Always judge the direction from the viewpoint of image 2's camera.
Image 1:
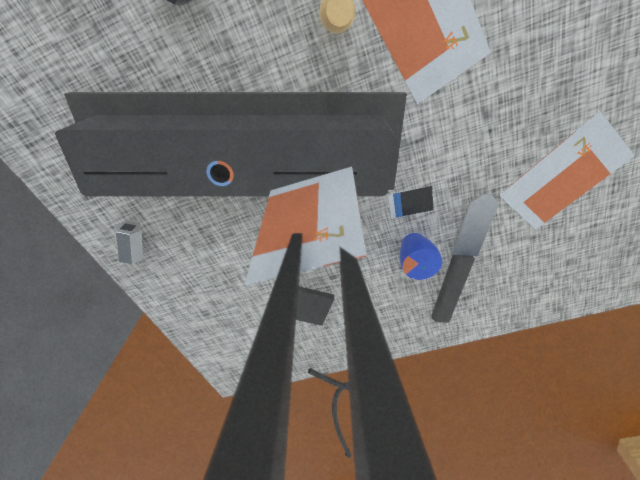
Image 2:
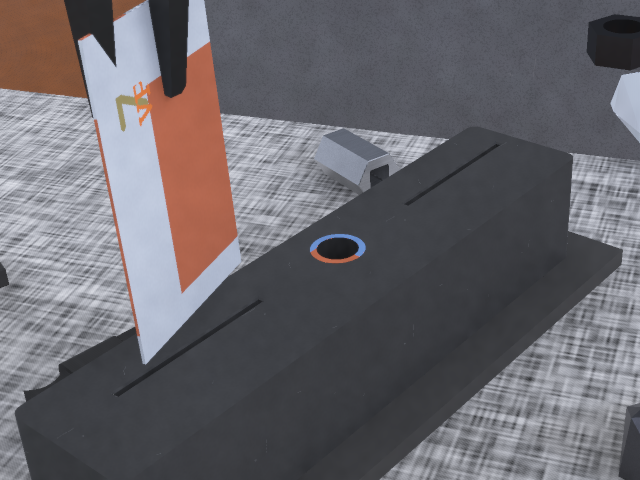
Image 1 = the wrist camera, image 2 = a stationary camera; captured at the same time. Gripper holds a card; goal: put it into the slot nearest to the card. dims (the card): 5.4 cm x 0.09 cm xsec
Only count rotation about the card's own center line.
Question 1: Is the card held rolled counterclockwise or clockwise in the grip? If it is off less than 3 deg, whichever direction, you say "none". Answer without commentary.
Counterclockwise
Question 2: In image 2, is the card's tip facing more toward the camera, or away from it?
Away
